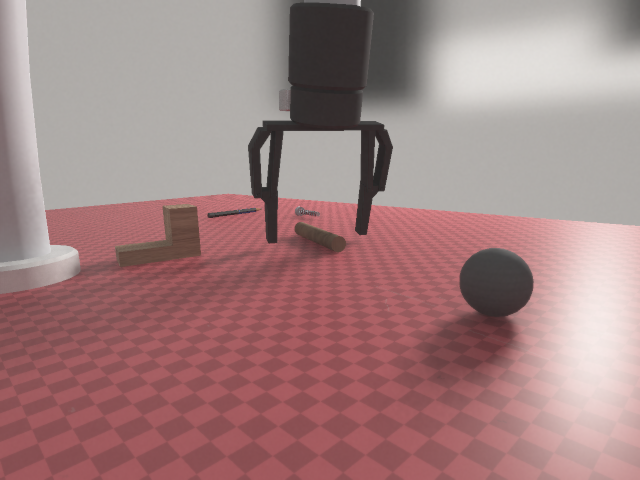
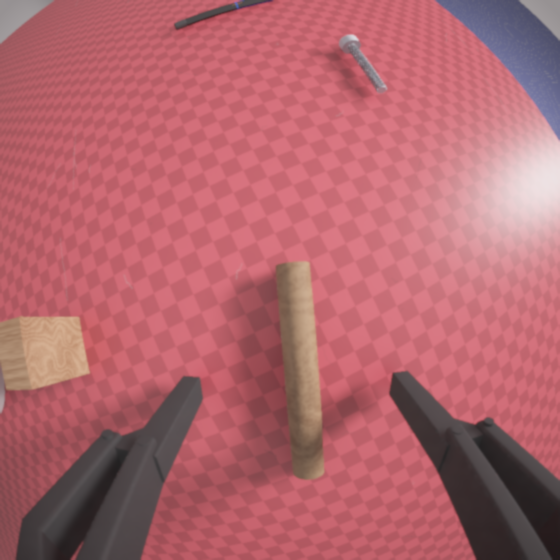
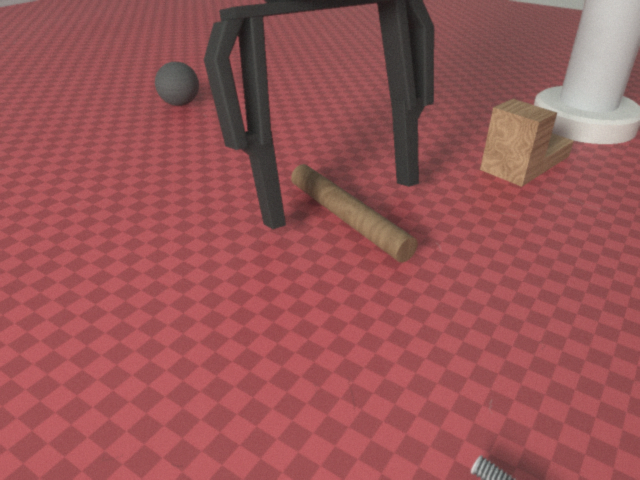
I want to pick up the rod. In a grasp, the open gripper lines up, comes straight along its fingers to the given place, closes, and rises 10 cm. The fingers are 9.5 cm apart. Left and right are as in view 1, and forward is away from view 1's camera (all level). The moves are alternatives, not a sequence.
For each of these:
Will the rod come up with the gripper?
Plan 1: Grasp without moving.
Yes.
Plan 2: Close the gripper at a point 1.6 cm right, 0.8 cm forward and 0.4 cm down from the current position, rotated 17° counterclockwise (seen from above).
Yes.
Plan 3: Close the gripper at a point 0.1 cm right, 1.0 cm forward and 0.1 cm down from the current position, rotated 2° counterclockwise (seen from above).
Yes.
